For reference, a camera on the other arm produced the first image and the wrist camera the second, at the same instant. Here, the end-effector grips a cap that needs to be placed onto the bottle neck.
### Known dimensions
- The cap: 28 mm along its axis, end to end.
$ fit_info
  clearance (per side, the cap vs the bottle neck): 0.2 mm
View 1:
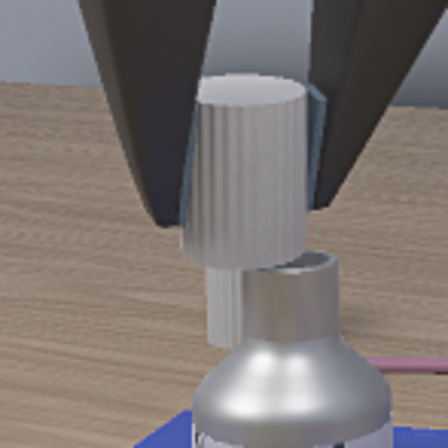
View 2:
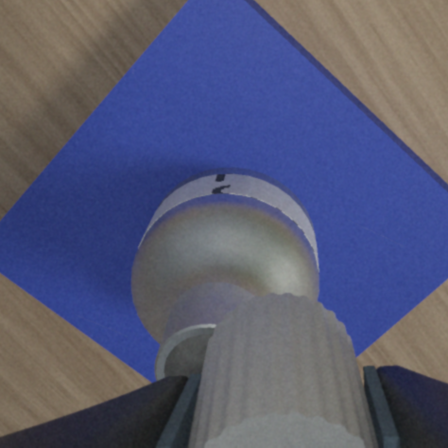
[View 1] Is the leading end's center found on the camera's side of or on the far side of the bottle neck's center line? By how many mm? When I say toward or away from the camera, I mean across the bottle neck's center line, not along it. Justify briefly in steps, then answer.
View 1: leading end at (243, 248), bottle neck at (290, 259)
View 2: leading end at (280, 361), bottle neck at (210, 373)
Let g be the gap along the axis, d the offset away from view 1's camera, and s the offset to the right in view 1
s ≈ -8.0 mm
In view 1 it looks 2.1 mm out along the axis: 0.98 g + 0.22 d = 2.1
In view 2 it looks -3.0 mm out along the axis: 0.62 g + 0.77 d - 0.14 s = -3.0
Solving: g = 4.1 mm, d = -8.6 mm
=> 8.6 mm to the camera's side

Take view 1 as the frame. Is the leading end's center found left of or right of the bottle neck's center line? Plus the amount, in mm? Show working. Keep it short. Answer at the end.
Leading end at (243, 248), bottle neck at (290, 259)
Gap along the axis ≈ 4.1 mm
Pushed straight on, it lands at (243, 272)
Its miss has a component of 47.4 px left
Scale that way ≈ 5.89 px/mm
Offset = 47.4 / 5.89 = 8.0 mm
=> 8.0 mm left

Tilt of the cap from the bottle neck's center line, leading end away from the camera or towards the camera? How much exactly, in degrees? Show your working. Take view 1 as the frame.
If it were straight, the cap would be seen about 78° from end-on
It's seen about 70° from end-on
Its tail end leans 78 - 70 = 8° towards the camera, so its leading end points away from the camera
=> 8° away

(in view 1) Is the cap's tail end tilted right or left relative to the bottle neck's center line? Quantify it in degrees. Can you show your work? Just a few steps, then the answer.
Leading end at (243, 248)
20 mm back along its center line: (242, 134)
If it were straight, that would be at (240, 131)
The difference has a component of 2.0 px right
At about 6.07 px/mm, that's 2.0 / 6.07 = 0.3 mm
Its tail end leans asin(0.3 / 20) = 1° that way, so its leading end points left
=> 1° right
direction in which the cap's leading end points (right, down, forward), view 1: [-0.03, 0.98, 0.22]
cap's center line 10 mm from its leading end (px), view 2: (281, 402)
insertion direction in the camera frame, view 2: [0.00, -0.35, 0.94]
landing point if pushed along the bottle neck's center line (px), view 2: (280, 344)

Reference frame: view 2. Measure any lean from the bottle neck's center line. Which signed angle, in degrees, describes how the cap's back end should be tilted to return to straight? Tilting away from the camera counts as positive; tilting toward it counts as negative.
+7°
